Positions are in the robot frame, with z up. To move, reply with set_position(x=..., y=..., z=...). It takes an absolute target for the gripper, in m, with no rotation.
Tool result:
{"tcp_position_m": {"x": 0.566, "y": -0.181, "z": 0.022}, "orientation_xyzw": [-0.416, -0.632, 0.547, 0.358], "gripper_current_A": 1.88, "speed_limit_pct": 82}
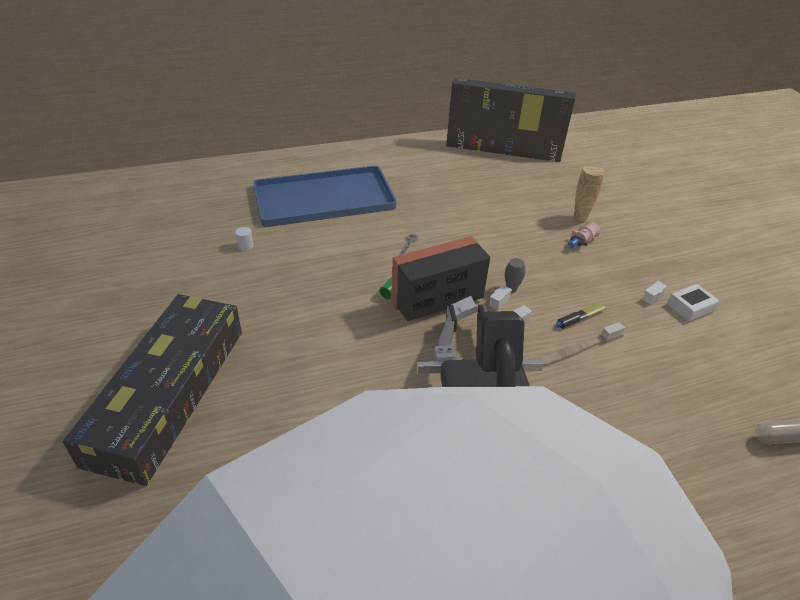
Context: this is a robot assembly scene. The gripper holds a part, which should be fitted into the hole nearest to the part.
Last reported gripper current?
1.88 A
